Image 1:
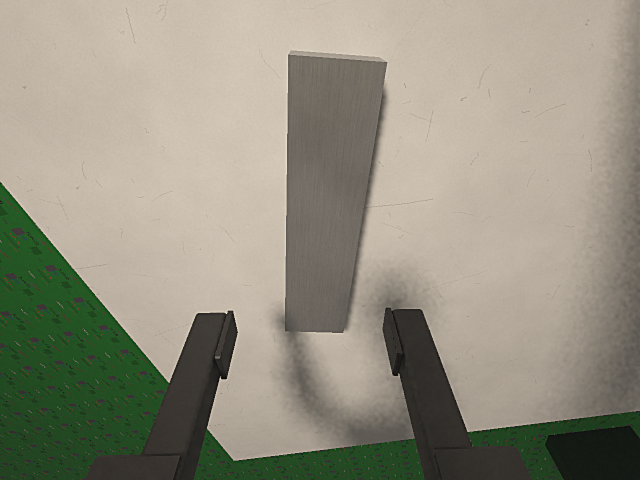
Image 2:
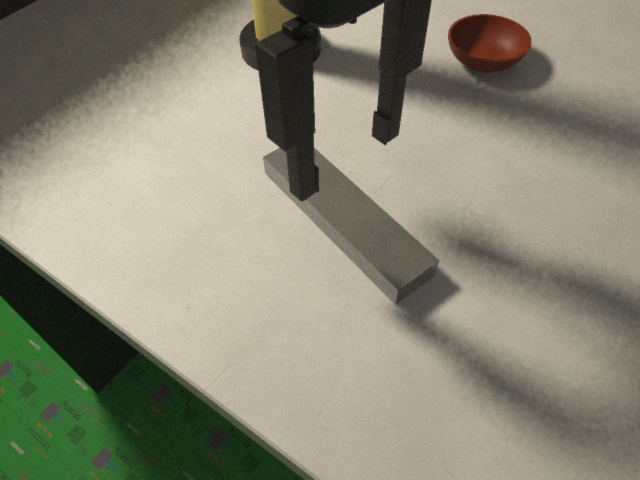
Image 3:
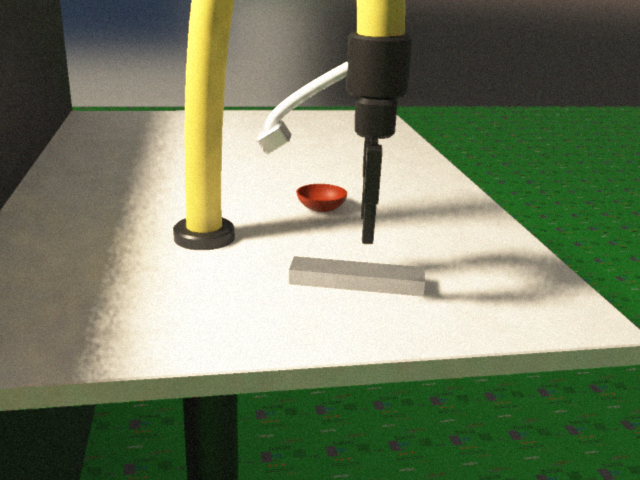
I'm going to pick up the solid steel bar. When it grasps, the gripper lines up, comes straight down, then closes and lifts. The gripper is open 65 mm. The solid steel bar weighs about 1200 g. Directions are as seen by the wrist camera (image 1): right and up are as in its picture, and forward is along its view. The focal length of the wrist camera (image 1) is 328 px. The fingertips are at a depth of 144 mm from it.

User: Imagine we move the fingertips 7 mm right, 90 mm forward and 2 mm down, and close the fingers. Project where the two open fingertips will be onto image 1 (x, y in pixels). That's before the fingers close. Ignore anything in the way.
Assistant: (278, 293) and (369, 291)

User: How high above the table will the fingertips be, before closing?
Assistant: 8 mm

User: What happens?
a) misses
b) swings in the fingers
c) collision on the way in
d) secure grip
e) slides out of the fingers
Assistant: b
